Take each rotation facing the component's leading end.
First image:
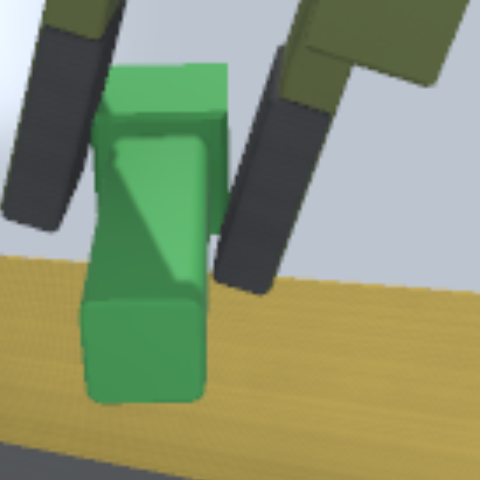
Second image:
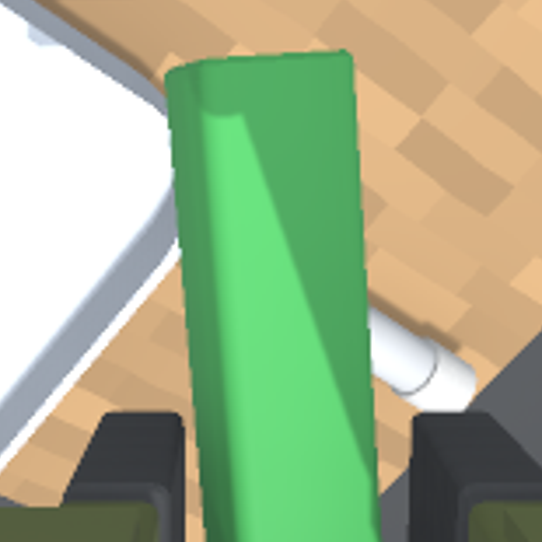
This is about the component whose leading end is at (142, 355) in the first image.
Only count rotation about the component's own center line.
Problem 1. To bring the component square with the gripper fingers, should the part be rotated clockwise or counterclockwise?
clockwise
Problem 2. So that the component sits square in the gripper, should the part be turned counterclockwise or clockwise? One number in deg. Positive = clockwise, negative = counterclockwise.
17.8
